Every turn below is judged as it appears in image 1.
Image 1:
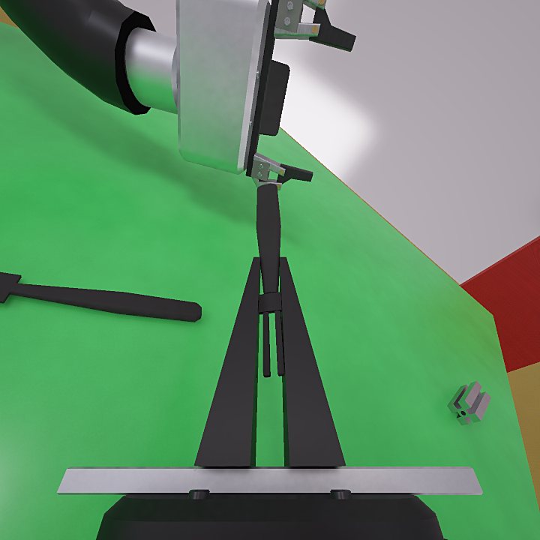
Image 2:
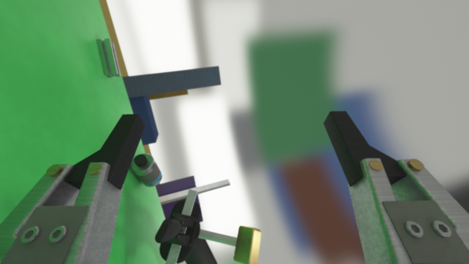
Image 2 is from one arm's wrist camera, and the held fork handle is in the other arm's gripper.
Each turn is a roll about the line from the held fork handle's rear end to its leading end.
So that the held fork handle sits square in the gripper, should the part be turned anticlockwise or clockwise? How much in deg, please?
clockwise, 10°
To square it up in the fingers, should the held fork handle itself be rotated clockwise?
yes
